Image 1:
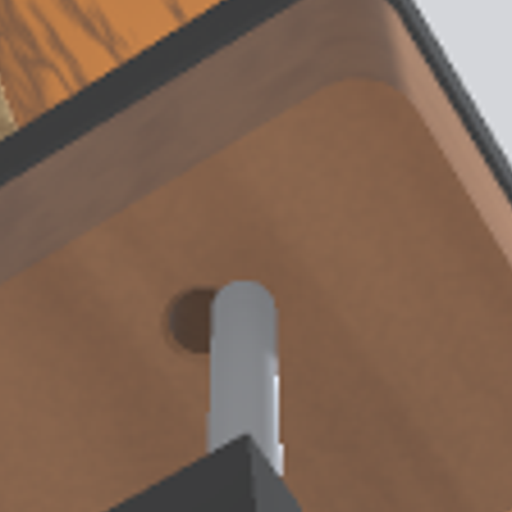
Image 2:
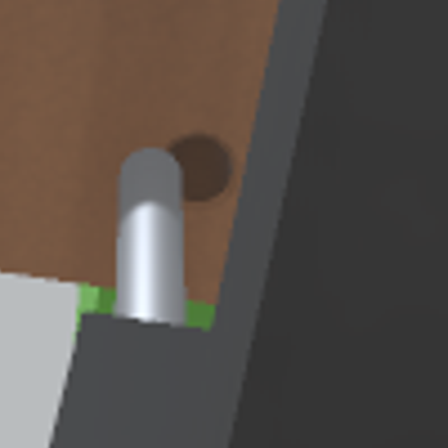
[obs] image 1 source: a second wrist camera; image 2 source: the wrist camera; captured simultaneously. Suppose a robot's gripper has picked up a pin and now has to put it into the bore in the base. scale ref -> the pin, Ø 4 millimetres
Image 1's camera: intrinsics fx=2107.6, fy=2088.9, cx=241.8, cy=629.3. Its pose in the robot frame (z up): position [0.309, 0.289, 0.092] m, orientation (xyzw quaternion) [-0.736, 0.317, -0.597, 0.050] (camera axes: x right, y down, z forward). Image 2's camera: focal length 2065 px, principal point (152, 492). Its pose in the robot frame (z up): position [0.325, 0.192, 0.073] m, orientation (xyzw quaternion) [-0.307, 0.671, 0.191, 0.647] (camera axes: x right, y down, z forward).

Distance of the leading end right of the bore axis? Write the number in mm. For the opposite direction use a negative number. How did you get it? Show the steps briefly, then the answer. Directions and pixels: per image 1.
Leading end at (243, 306), bore at (204, 325)
Gap along the axis ≈ 1.0 mm
Pushed straight in, it lands at (243, 299)
Its miss has a component of 39.1 px right
Scale that way ≈ 15.47 px/mm
Offset = 39.1 / 15.47 = 2.5 mm
=> 2.5
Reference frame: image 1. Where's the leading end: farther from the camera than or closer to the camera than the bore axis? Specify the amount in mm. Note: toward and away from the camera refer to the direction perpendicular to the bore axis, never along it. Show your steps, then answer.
Image 1: leading end at (243, 306), bore at (204, 325)
Image 2: leading end at (150, 173), bore at (197, 172)
Let g be the gap along the axis, d the offset away from image 1's camera, and s the offset to the right in image 1
s ≈ 2.5 mm
In image 1 it looks -1.3 mm out along the axis: 0.4 g + 0.92 d - 0.02 s = -1.3
In image 2 it looks -0.1 mm out along the axis: 0.39 g - 0.64 d - 0.66 s = -0.1
Solving: g = 1.0 mm, d = -1.8 mm
=> 1.8 mm closer
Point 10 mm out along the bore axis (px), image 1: (201, 391)
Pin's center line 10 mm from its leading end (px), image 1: (243, 371)
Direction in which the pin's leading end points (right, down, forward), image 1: [0.00, -0.53, 0.85]
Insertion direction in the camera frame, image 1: [0.00, -0.53, 0.85]
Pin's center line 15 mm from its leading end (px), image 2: (150, 274)
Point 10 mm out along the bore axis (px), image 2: (200, 237)
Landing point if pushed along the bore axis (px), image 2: (150, 167)
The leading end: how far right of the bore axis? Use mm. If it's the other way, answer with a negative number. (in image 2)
-3.1
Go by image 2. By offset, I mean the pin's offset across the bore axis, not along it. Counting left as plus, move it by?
-3.1 mm
